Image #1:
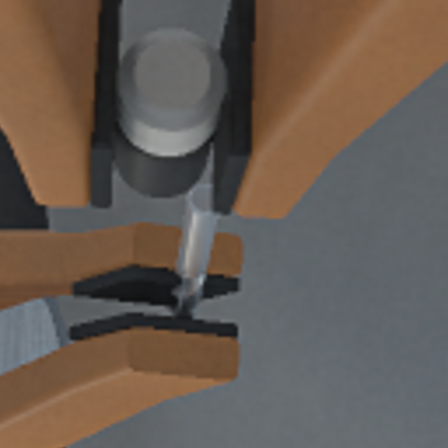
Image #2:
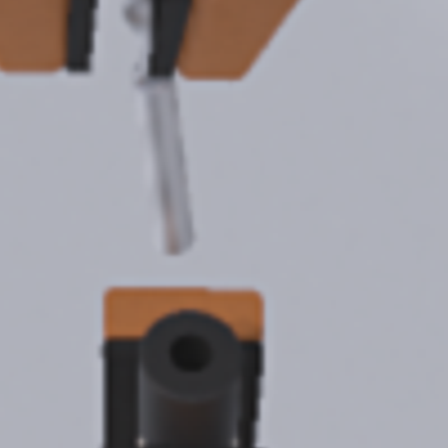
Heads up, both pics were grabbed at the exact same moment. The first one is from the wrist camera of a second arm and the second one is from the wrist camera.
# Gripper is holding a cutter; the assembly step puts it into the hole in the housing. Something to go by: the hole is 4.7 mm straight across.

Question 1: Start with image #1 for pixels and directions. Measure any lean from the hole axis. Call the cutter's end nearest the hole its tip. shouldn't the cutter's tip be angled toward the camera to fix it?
yes
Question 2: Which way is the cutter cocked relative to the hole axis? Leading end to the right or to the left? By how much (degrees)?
1° left
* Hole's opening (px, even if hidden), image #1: [160, 154]
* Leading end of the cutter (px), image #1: [204, 198]
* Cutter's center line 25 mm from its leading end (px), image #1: [193, 255]
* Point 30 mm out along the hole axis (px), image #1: [152, 212]
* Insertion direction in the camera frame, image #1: [-0.03, -0.29, -0.96]
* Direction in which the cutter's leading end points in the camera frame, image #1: [-0.04, -0.37, -0.93]
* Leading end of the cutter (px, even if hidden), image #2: [174, 240]
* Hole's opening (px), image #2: [190, 353]
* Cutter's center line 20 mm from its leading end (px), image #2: [159, 131]
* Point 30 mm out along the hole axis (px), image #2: [197, 201]
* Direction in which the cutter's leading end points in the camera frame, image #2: [0.15, 0.63, 0.77]
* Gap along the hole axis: 12.9 mm
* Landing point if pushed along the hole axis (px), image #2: [172, 303]
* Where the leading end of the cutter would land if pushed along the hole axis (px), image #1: [211, 172]
